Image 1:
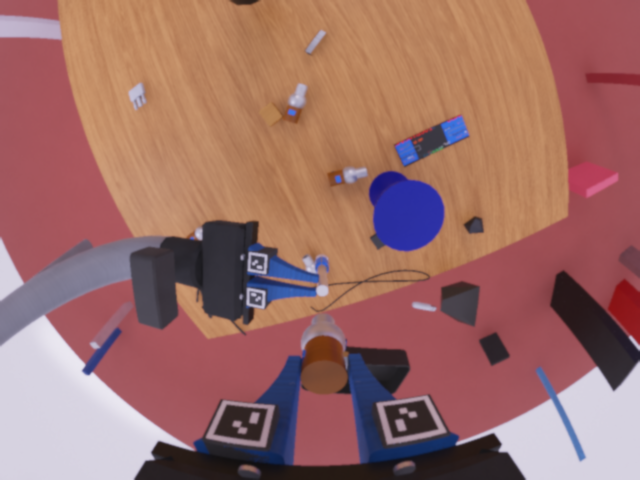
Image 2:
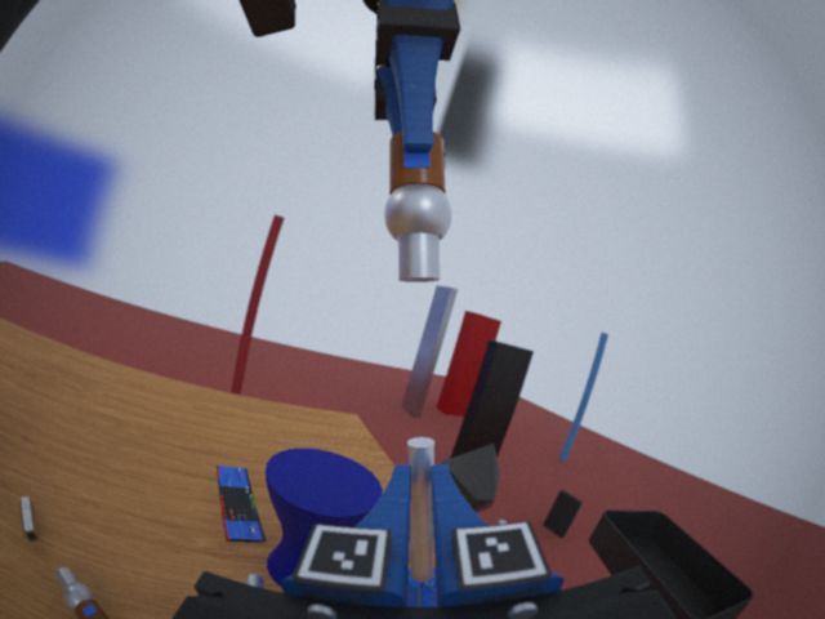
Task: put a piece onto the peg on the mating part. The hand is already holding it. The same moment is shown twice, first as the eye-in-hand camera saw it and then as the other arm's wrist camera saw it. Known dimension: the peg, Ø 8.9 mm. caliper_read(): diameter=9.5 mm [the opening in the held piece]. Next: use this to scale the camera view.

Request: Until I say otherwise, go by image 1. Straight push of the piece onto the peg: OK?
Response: Yes. It's lined up and straight, so slide it straight on.
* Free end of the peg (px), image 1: (322, 290)
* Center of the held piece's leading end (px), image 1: (323, 323)
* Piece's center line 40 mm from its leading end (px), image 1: (323, 365)
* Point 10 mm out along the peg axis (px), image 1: (322, 295)
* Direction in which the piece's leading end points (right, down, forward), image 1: [0.00, -0.16, 0.99]
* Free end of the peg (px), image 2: (421, 442)
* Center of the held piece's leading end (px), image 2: (419, 280)
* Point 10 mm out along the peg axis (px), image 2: (420, 414)
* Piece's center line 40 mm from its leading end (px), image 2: (416, 164)
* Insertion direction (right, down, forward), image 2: [0.02, 1.00, -0.01]
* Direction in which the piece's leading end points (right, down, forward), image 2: [0.02, 1.00, -0.01]
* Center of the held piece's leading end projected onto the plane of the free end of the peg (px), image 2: (421, 442)
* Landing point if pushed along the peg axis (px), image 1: (322, 291)
